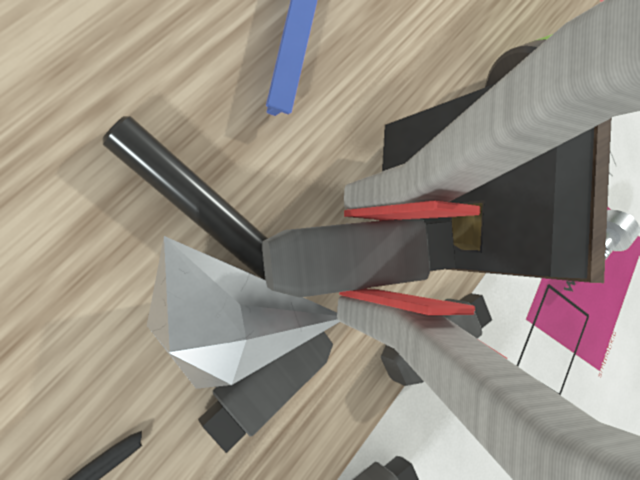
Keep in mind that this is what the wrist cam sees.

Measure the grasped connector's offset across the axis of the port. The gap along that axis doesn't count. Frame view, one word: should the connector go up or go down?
up

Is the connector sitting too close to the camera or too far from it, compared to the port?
Too close

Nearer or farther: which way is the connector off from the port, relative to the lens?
Nearer

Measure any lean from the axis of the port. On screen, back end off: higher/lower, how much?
Lower, 10°

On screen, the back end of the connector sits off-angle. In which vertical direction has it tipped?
Down

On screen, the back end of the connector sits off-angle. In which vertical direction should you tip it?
Up

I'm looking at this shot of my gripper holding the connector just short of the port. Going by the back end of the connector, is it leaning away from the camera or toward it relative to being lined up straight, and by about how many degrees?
Away from the camera, 10°
